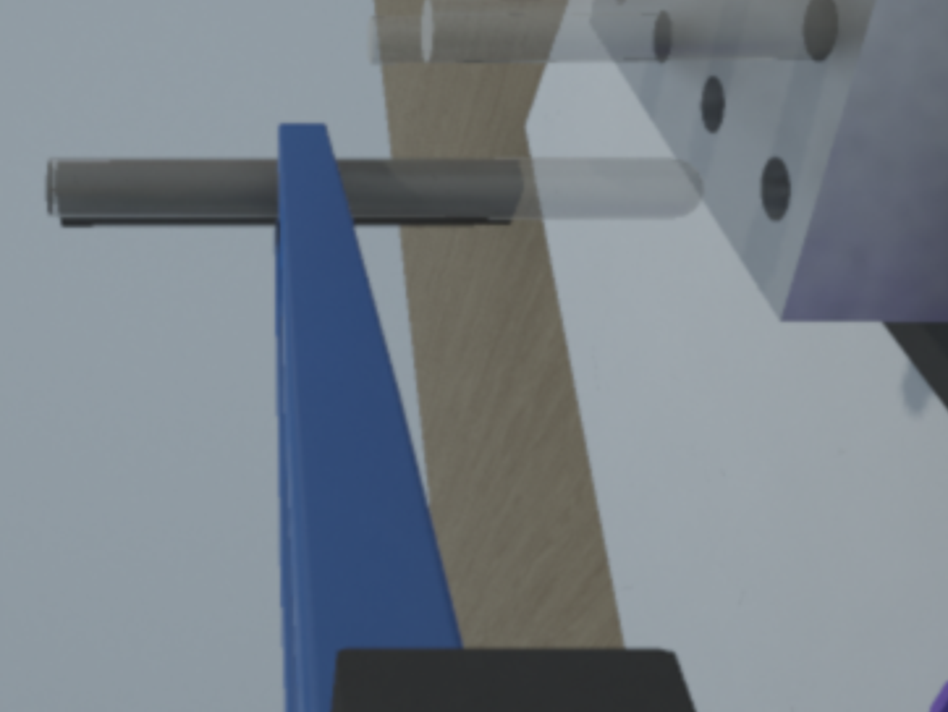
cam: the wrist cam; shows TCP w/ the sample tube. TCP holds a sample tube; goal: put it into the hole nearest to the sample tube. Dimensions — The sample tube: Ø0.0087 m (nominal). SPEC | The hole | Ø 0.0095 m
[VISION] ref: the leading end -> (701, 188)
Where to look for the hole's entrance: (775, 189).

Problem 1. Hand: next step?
It's lined up and straight, so slide it straight in.
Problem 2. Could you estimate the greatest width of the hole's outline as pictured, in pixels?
65 px
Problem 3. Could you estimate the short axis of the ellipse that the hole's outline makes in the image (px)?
30 px
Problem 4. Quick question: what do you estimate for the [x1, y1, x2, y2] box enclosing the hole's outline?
[760, 156, 790, 221]
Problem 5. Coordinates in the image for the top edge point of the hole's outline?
(774, 156)
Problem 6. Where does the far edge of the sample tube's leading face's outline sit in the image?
(695, 188)
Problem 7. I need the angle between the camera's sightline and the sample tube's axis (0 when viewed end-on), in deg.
69 deg
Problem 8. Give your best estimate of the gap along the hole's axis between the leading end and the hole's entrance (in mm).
11 mm
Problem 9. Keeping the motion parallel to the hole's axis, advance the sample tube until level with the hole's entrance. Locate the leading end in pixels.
(774, 188)
